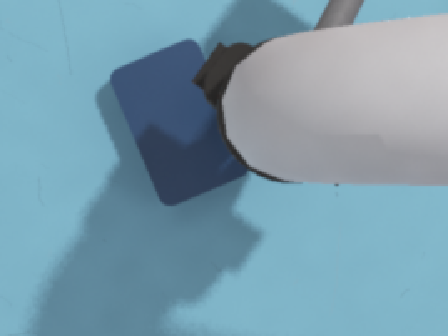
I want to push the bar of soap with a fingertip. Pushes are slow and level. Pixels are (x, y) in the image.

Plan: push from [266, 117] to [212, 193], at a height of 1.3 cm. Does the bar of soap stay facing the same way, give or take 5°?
No.
